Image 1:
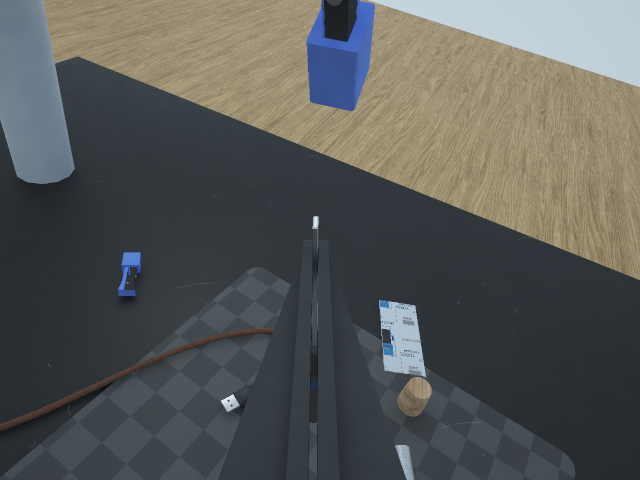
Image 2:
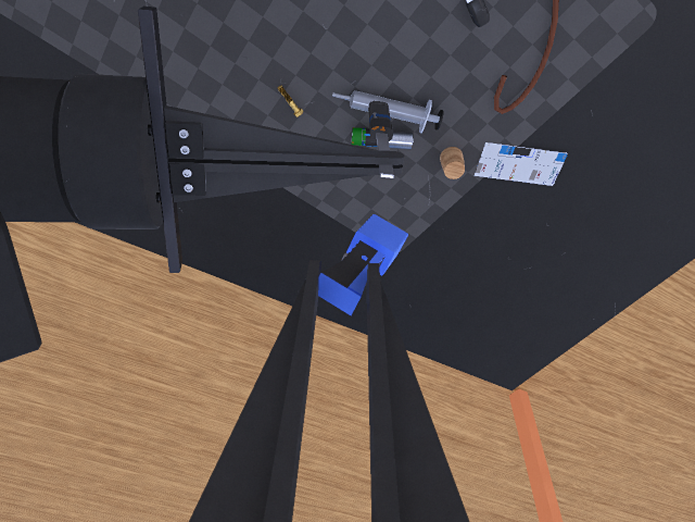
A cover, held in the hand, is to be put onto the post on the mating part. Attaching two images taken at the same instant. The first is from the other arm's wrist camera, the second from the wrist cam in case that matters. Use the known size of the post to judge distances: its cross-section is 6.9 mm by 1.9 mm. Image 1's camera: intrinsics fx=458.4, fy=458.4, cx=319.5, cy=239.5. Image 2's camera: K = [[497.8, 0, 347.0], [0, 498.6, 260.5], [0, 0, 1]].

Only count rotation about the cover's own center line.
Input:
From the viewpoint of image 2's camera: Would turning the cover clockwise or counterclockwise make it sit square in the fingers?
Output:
counterclockwise

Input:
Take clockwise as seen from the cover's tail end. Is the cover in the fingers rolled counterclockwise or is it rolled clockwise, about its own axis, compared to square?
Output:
clockwise

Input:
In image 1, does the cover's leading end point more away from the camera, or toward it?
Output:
away

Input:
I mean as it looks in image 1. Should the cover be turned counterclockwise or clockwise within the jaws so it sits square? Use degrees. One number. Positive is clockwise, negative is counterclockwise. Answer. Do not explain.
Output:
-20
